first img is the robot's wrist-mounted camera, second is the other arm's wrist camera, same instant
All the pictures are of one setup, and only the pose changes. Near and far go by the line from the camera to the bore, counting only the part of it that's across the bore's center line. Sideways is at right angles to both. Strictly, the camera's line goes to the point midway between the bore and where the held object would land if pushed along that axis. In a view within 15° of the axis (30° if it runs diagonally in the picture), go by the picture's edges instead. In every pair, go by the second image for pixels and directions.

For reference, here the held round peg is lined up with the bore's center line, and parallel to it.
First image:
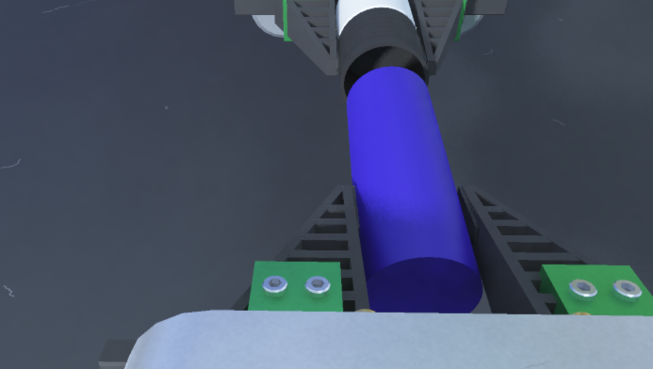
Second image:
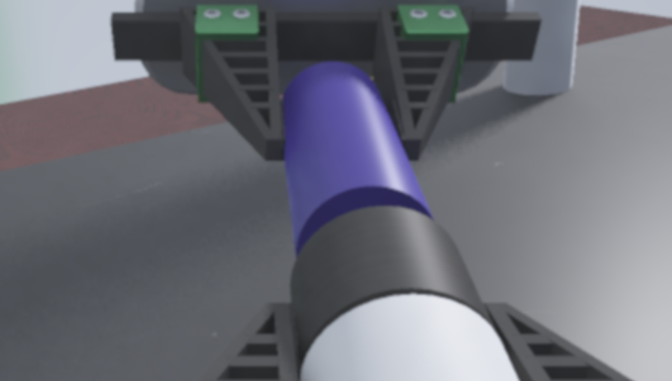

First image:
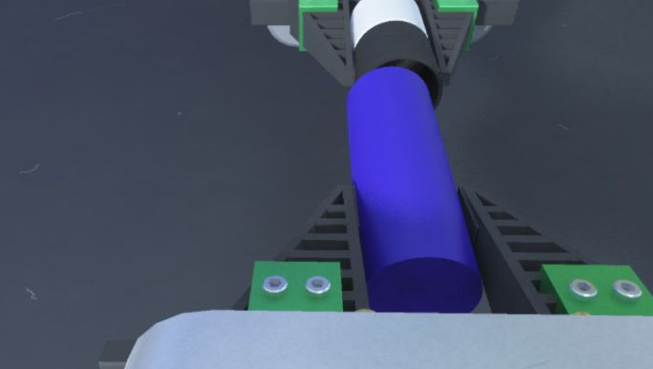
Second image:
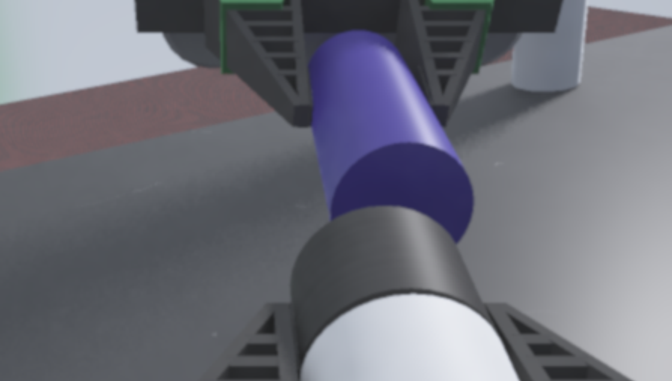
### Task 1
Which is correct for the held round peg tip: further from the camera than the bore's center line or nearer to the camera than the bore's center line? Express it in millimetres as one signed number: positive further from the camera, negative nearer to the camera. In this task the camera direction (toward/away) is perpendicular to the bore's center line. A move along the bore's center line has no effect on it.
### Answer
-4
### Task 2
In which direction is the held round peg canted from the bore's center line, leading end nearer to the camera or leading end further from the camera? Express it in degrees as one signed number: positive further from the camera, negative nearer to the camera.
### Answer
0
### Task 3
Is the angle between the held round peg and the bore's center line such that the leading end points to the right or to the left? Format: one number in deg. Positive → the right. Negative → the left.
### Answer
0
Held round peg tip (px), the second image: (401, 210)
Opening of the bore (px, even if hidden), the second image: (376, 285)
